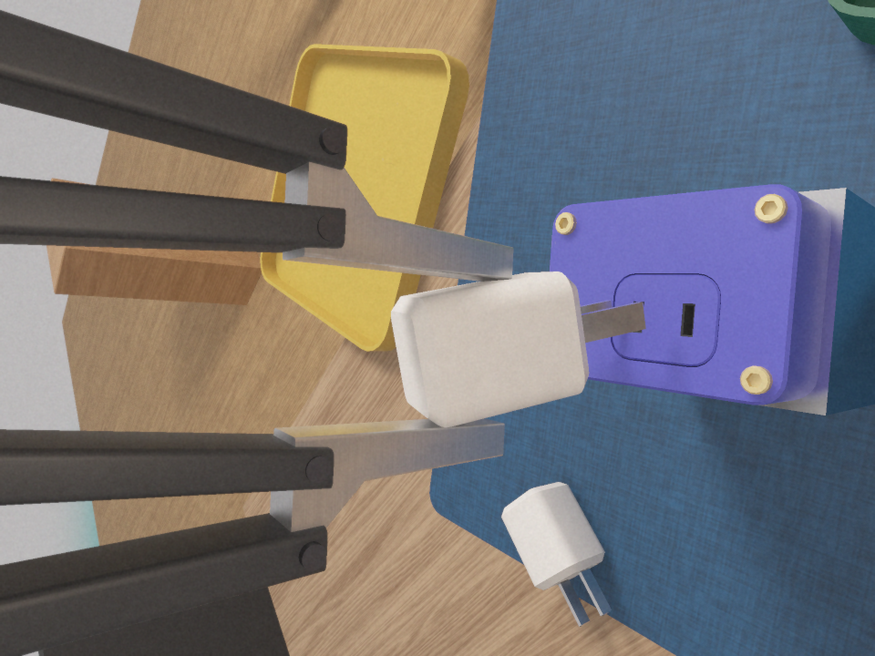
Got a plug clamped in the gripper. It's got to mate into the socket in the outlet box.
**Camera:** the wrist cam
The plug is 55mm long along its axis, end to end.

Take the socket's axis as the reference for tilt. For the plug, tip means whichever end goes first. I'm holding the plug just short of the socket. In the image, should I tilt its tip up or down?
Down

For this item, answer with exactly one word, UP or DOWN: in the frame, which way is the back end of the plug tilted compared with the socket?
DOWN

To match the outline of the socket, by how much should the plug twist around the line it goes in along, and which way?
Clockwise, 2°.

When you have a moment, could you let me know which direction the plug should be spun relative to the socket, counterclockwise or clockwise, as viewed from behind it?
Clockwise

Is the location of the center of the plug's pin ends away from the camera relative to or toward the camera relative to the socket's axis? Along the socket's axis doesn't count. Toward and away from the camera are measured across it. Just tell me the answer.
away

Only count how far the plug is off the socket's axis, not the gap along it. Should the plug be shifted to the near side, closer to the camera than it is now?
Yes

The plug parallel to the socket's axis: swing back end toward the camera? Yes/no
yes

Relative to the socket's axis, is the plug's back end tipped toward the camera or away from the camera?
away

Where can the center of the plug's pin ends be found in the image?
(627, 313)

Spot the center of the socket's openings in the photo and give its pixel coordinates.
(661, 318)

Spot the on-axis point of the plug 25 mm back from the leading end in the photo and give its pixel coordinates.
(533, 334)

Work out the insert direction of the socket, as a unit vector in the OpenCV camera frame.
[0.74, 0.03, 0.67]

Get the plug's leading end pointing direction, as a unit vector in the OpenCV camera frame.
[0.94, -0.20, 0.27]

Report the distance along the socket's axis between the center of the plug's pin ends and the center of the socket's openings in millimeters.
6.2 mm

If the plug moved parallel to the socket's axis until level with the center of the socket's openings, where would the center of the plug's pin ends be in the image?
(640, 314)
